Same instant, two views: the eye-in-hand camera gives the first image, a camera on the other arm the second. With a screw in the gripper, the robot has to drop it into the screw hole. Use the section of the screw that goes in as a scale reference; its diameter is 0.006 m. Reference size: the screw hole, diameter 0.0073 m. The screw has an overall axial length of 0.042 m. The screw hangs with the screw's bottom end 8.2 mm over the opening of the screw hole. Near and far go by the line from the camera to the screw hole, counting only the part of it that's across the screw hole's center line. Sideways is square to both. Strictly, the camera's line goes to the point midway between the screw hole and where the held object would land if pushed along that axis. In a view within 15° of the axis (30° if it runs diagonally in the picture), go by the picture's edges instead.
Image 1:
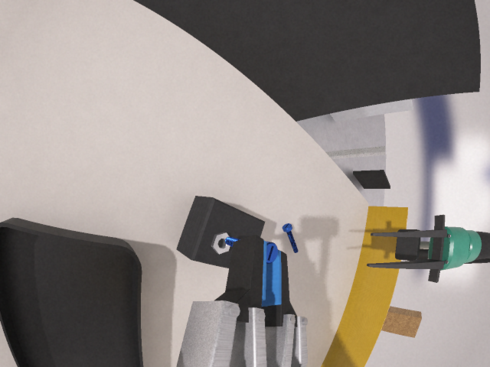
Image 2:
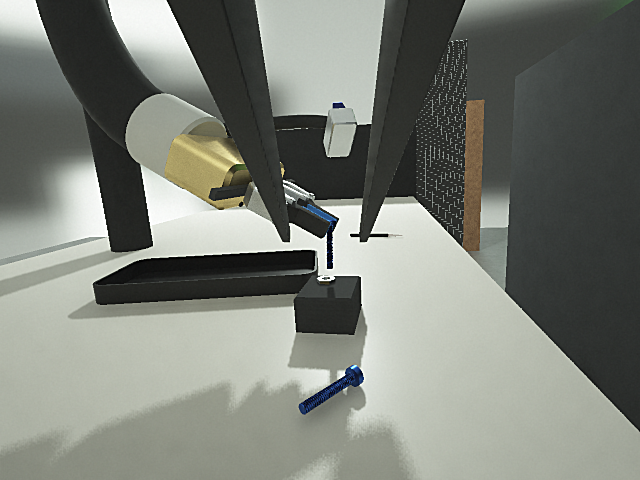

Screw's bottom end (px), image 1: (228, 240)
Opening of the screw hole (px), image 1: (222, 243)
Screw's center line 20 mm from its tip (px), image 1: (245, 246)
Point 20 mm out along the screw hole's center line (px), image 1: (240, 250)
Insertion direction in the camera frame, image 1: [-0.64, 0.01, 0.76]
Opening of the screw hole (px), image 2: (326, 278)
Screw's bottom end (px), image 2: (329, 268)
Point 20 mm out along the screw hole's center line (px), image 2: (324, 255)
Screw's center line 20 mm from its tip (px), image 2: (329, 245)
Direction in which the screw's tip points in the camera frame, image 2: [0.01, 1.00, 0.09]
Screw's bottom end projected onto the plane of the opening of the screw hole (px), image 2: (330, 277)
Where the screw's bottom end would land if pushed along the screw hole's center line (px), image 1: (221, 238)
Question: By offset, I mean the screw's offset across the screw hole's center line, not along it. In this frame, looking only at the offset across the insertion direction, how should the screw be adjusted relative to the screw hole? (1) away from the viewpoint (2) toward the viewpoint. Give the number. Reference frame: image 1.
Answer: 1
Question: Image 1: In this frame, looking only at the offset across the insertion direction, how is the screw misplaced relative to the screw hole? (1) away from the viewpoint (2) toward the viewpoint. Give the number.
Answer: 2
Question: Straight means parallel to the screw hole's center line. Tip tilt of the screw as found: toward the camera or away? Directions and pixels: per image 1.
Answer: As found, the tip is tilted 6.2° away from the camera.
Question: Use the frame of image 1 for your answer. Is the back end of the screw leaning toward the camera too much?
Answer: Yes
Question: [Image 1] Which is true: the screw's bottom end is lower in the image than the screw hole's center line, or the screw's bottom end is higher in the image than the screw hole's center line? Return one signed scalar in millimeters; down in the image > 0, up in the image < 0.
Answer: -3.2
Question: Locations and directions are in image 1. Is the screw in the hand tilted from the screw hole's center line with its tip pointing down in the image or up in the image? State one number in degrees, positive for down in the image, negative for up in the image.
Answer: 1.0
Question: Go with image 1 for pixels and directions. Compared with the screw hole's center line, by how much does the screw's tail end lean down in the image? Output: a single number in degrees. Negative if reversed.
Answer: -1.0
